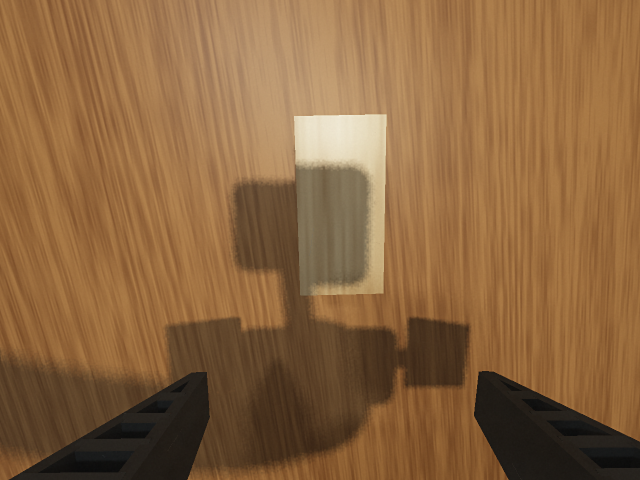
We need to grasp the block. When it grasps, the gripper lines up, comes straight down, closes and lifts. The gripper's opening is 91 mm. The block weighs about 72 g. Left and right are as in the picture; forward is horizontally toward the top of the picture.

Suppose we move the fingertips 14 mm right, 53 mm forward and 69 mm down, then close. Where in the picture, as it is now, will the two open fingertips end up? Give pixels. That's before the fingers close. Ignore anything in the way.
[272, 212] and [449, 213]

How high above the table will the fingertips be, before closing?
10 mm

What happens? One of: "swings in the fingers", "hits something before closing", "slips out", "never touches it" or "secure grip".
secure grip

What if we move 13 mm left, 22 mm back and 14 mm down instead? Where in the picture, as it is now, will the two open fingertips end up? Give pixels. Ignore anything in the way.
[188, 421] and [420, 419]
